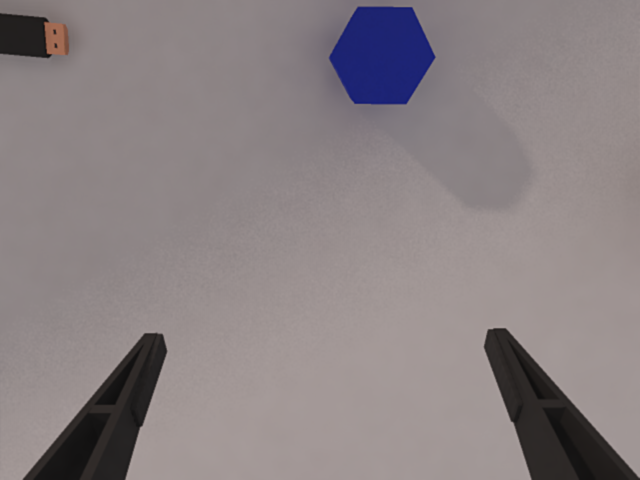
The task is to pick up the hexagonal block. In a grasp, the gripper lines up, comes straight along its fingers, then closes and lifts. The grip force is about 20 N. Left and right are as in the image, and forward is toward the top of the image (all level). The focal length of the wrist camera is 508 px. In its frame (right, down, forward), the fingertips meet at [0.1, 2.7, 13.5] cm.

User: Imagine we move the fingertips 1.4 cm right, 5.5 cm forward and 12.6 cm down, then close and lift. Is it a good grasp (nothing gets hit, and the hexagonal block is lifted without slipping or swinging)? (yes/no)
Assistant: no
